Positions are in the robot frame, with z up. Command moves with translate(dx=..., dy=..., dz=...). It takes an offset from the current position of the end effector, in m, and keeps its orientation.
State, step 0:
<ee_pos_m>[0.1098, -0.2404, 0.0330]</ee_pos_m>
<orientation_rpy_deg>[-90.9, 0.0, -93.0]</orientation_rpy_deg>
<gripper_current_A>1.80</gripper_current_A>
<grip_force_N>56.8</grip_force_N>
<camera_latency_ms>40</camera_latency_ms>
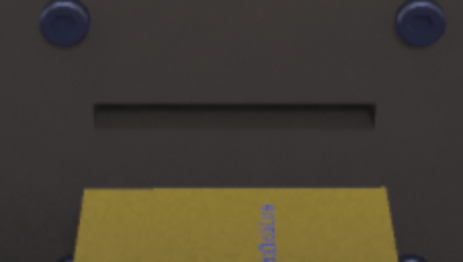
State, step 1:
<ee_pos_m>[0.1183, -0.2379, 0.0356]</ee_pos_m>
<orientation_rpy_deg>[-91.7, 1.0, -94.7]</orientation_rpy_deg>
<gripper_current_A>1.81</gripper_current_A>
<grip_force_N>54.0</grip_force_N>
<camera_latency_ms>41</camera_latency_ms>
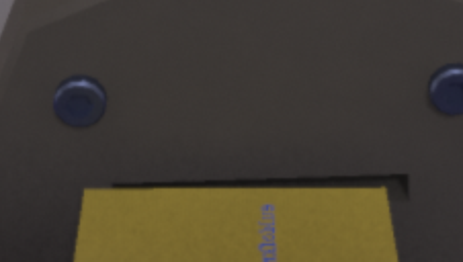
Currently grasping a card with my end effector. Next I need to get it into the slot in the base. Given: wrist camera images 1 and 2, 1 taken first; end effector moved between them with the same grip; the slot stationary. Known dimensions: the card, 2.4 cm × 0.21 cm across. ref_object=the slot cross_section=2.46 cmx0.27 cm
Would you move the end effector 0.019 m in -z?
translate(dx=0.0000, dy=0.0000, dz=-0.0190)
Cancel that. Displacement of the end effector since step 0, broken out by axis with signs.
[0.0085, 0.0025, 0.0026]
